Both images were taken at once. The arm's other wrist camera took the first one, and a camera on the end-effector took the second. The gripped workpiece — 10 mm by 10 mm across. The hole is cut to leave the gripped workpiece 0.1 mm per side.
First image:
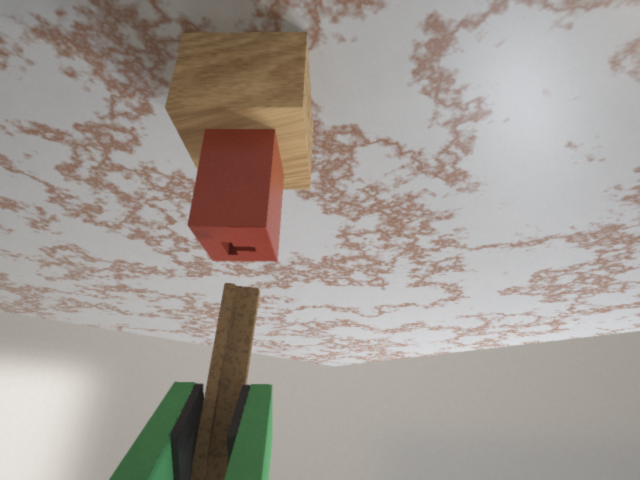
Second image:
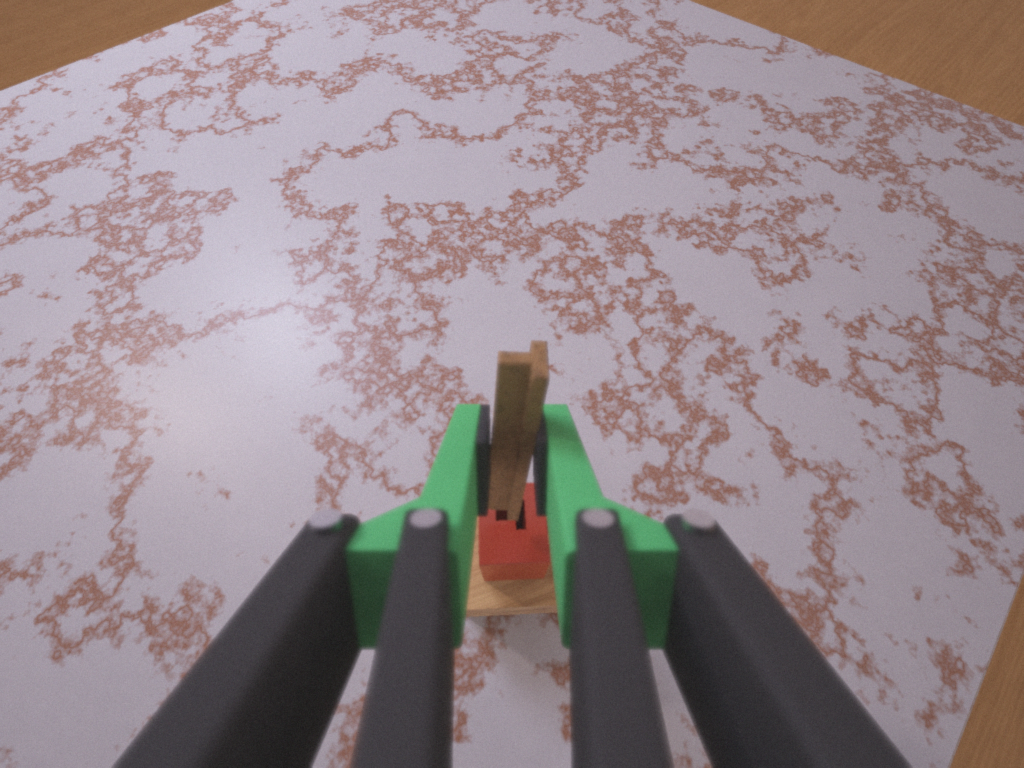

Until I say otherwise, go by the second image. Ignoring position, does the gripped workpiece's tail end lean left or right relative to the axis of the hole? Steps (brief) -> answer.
Tip at [501, 505]
50 mm back along its center line: [514, 419]
If it were straight, that would be at [497, 444]
The difference has a component of 16.4 px right
At about 4.34 px/mm, that's 16.4 / 4.34 = 3.8 mm
Its tail end leans asin(3.8 / 50) = 4° that way, so its tip points left
Answer: Right
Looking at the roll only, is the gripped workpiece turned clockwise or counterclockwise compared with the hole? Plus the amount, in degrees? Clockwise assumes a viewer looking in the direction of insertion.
Clockwise, 3 degrees
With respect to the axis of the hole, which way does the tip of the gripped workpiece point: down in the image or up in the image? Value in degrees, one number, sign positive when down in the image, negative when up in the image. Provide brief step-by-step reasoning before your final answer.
Tip at [501, 505]
50 mm back along its center line: [514, 419]
If it were straight, that would be at [497, 444]
The difference has a component of 25.8 px up in the image
At about 3.98 px/mm, that's 25.8 / 3.98 = 6.5 mm
Its tail end leans asin(6.5 / 50) = 7° that way, so its tip points down in the image
Answer: +7
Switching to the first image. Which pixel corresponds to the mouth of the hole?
[240, 248]
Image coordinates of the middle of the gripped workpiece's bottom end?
[243, 287]
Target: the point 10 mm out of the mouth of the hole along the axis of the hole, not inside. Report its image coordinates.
[236, 277]
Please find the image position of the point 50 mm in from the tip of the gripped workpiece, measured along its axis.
[215, 466]
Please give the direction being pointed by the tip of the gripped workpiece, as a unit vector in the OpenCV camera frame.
[0.10, -0.95, 0.30]
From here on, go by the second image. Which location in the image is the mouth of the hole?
[510, 514]
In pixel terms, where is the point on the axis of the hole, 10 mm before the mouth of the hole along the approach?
[510, 506]
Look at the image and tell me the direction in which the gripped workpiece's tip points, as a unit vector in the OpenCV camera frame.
[-0.08, 0.60, 0.79]
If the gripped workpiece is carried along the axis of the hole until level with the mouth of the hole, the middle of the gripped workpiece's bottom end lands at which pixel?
[502, 516]
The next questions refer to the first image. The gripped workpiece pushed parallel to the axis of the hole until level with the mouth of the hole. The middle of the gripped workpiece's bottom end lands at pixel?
[248, 248]
